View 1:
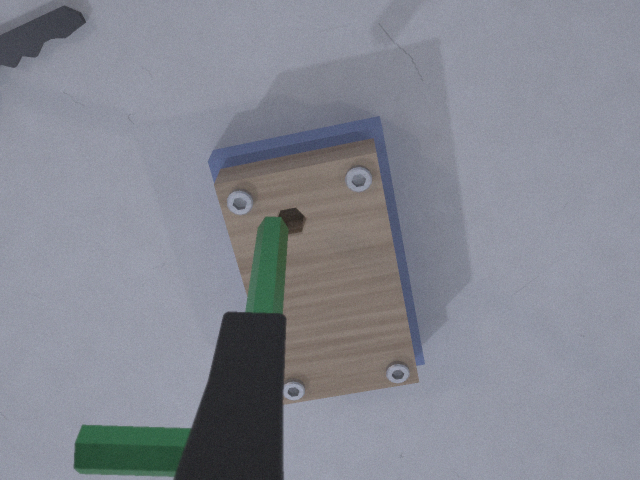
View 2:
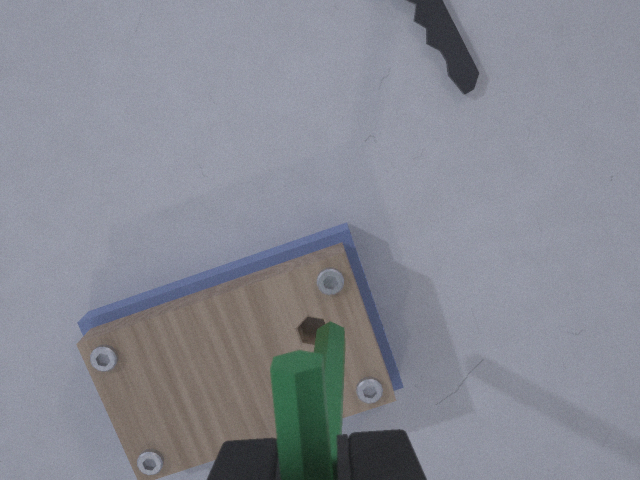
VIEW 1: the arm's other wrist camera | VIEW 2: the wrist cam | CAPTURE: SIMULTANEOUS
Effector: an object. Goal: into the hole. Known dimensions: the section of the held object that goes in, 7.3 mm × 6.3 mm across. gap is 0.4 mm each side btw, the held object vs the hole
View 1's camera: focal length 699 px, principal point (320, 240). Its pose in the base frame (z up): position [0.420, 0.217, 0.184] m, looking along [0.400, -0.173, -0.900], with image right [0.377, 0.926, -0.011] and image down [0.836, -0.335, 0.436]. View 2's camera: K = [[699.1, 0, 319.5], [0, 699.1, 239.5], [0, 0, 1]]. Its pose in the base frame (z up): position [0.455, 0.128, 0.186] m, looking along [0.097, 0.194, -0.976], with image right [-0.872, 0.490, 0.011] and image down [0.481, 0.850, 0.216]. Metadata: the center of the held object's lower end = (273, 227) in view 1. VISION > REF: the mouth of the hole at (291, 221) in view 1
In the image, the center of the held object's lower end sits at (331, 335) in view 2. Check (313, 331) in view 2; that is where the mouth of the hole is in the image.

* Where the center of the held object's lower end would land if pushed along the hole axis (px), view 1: (276, 205)
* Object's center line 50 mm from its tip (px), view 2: (320, 452)
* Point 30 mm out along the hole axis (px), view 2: (313, 381)
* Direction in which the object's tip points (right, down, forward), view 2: [0.05, -0.24, 0.97]
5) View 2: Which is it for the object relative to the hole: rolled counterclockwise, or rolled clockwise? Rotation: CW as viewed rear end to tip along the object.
Clockwise
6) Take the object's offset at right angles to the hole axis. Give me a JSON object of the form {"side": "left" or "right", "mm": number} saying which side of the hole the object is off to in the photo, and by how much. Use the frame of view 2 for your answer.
{"side": "right", "mm": 4}
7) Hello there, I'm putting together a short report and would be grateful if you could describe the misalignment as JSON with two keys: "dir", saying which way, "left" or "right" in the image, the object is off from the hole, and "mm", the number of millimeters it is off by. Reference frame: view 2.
{"dir": "right", "mm": 4}
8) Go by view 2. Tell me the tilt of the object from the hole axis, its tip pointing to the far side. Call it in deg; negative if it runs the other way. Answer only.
-1
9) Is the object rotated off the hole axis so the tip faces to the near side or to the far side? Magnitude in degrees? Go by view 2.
Near side, 1 deg
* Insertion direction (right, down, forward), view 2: [-0.01, -0.22, 0.98]
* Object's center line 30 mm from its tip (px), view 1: (265, 299)
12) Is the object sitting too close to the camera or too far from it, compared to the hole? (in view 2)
Too close
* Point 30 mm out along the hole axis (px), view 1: (284, 278)
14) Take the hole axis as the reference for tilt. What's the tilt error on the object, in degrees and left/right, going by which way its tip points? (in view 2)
4° right
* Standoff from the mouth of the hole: 13 mm
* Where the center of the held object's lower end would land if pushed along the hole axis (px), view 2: (329, 316)
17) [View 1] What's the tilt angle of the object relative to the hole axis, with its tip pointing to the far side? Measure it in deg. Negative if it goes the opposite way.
-4
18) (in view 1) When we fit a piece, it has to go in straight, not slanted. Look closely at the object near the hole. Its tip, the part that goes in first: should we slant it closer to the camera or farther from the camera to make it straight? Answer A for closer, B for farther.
B
